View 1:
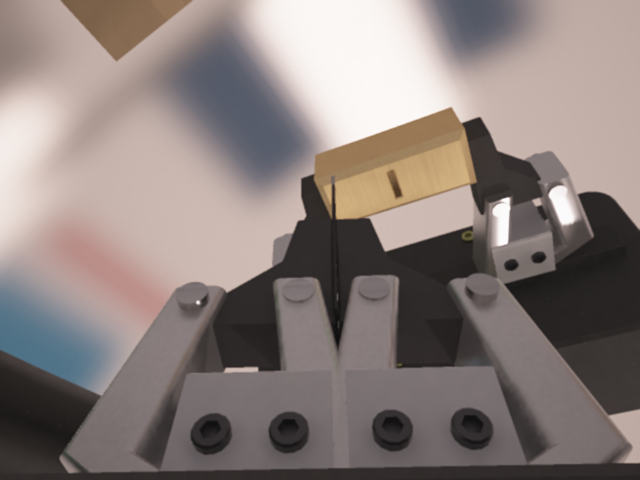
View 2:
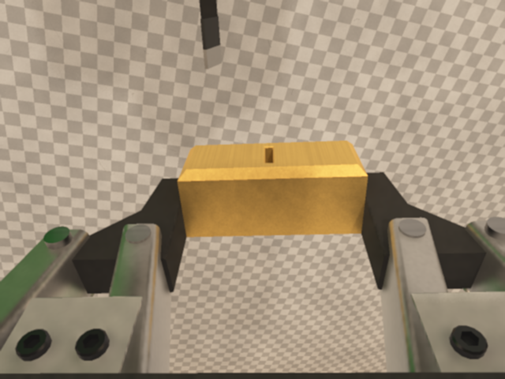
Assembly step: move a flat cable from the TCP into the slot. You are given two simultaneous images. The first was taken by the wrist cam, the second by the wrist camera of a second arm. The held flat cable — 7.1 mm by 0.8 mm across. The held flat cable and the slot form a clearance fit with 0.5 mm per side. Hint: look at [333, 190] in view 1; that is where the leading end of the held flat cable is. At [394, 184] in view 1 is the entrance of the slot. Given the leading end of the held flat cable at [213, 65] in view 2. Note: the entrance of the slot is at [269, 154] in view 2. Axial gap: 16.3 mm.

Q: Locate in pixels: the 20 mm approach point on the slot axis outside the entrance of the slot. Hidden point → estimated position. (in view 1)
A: [405, 229]
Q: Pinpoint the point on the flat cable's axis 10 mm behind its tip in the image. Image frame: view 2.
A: [209, 17]
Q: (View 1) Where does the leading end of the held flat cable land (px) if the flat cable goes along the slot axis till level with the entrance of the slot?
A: [332, 157]
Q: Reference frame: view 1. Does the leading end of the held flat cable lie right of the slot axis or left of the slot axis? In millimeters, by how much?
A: Left, 14.2 mm
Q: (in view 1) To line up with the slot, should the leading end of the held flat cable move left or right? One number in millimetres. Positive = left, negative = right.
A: -14.2
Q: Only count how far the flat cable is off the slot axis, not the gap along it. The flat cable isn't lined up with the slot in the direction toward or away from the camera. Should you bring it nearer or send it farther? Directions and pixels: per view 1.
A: Farther
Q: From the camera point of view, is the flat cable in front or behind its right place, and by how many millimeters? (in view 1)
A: In front, 10.3 mm
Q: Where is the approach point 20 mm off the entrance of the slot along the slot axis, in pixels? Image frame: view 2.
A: [266, 58]
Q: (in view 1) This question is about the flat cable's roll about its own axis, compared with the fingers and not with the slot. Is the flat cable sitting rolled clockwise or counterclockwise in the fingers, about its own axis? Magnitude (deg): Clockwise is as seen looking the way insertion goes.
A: 0 degrees
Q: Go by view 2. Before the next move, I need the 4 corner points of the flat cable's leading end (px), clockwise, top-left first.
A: [204, 68], [218, 63], [221, 63], [208, 69]
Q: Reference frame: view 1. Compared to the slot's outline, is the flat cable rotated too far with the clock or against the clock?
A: with
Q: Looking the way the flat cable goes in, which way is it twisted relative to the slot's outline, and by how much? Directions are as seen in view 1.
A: Clockwise, 19°
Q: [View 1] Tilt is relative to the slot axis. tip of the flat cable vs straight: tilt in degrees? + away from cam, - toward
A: +2°
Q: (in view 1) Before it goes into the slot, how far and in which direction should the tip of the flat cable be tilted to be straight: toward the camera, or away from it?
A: 2° toward the camera
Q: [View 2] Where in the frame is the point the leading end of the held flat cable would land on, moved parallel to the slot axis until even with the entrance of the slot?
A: [220, 133]
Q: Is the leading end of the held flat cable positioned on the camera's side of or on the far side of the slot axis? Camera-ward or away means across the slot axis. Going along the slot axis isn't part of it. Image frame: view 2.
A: Far side
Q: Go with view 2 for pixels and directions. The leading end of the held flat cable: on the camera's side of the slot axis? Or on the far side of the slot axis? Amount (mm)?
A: Far side, 13.7 mm
